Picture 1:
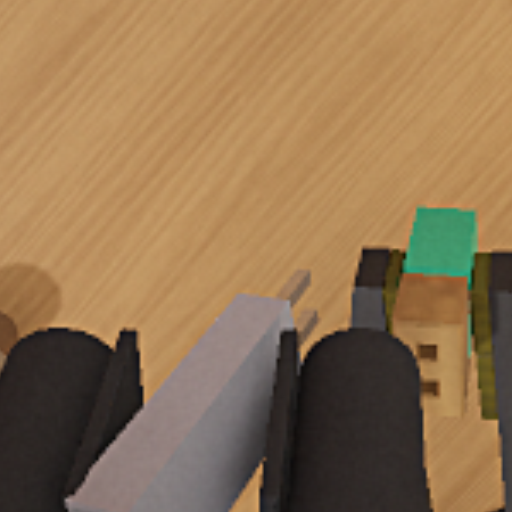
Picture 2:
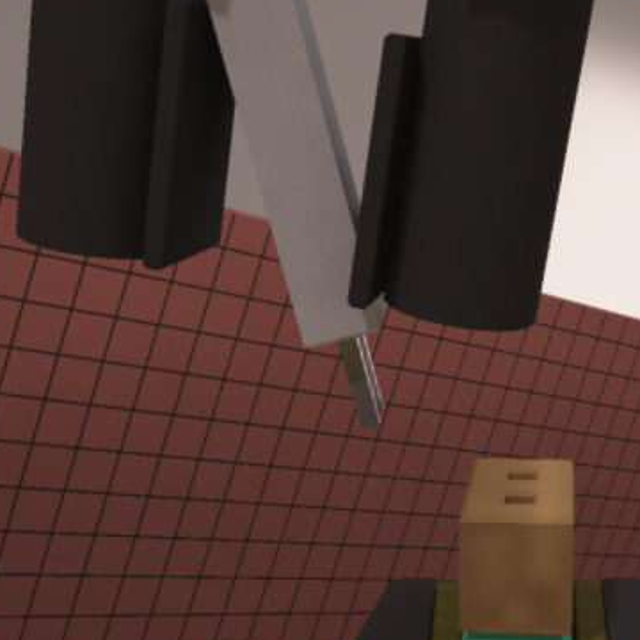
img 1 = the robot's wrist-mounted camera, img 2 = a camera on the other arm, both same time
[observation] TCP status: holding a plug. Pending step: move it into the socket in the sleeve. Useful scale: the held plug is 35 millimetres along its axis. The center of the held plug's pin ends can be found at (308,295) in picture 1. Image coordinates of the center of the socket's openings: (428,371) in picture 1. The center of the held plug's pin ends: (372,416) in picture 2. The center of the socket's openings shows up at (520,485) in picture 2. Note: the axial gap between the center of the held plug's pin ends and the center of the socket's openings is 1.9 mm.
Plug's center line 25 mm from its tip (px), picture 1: (181,466)
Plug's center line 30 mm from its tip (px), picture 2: (275,57)
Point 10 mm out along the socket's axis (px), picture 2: (520,355)
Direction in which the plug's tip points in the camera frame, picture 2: [0.23, 0.95, 0.21]
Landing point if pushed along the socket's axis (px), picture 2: (373,438)
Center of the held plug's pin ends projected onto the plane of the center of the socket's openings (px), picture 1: (312,284)
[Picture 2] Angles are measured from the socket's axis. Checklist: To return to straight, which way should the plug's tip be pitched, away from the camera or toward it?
The tip should be pitched 2° away from the camera.
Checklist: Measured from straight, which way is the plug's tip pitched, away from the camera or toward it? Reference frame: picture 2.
The tip is pitched 2° toward the camera.
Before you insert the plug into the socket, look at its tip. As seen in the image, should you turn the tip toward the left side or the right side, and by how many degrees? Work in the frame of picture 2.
The left side, 13 degrees
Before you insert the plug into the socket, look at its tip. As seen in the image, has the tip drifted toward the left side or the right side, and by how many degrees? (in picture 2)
The right side, 13 degrees
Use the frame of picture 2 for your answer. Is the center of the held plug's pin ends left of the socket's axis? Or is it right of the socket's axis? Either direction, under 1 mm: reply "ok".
Left
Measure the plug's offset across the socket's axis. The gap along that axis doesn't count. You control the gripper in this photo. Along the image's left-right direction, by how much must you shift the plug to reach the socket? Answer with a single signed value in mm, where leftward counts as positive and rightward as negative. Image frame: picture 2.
-12 mm
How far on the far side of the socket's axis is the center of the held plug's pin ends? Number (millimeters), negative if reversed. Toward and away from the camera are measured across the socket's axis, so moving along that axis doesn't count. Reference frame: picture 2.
12
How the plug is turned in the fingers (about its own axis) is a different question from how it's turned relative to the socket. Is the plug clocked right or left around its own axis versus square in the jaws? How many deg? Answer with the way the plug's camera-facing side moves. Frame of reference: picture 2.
Right, 9°
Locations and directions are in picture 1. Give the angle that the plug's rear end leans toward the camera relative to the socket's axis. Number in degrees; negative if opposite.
-3
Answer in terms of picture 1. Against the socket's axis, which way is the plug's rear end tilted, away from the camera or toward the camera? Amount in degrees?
Away, 3°
